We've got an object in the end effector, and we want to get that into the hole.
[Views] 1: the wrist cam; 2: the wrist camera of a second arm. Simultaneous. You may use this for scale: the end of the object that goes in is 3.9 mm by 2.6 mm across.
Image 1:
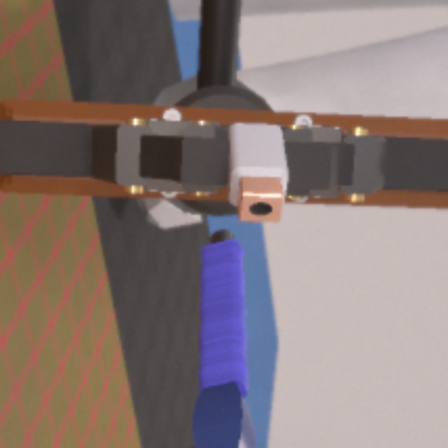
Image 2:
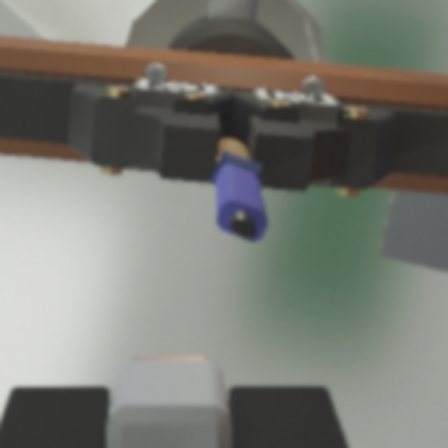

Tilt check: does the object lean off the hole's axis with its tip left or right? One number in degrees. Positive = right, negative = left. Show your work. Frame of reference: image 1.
Tip at (221, 235)
30 mm back along its center line: (223, 360)
If it were straight, that would be at (229, 367)
The difference has a component of 5.2 px left
At about 6.89 px/mm, that's 5.2 / 6.89 = 0.8 mm
Its rear end leans asin(0.8 / 30) = 2° that way, so its tip points right
Answer: 2
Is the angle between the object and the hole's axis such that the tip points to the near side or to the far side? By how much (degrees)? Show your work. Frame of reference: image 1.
Tip at (221, 235)
30 mm back along its center line: (223, 360)
If it were straight, that would be at (229, 367)
The difference has a component of 7.9 px to the near side
At about 4.62 px/mm, that's 7.9 / 4.62 = 1.7 mm
Its rear end leans asin(1.7 / 30) = 3° that way, so its tip points to the far side
Answer: far side, 3°
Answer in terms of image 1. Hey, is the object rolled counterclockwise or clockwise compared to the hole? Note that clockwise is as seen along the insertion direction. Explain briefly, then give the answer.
Across its tip, its midline runs from (210, 238) to (232, 232)
Matched to the hole, that would run from (210, 234) to (232, 236)
So it's rolled about 22° counterclockwise
Answer: counterclockwise
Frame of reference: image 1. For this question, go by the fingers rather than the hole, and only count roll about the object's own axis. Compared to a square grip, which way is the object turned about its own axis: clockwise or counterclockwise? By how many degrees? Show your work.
Across its tip, its midline runs from (210, 238) to (232, 232)
Square in the fingers, that would run from (210, 235) to (233, 235)
So it's rolled about 17° counterclockwise
Answer: counterclockwise, 17°
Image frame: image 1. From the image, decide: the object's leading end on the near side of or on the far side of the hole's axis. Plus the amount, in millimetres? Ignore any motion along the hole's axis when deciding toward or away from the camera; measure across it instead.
near side, 15.3 mm
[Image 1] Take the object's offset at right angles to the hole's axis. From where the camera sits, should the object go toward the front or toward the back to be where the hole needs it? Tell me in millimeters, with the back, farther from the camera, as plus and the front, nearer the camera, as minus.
+15.3 mm
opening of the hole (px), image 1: (260, 209)
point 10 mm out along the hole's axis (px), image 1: (264, 241)
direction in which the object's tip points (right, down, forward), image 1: [-0.01, -0.63, 0.78]
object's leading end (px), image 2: (243, 228)
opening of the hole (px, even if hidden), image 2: (169, 387)
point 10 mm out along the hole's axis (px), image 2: (169, 363)
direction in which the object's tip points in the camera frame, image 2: [-0.03, 0.12, -0.99]
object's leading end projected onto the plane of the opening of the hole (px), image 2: (257, 264)
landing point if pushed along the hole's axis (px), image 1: (216, 149)
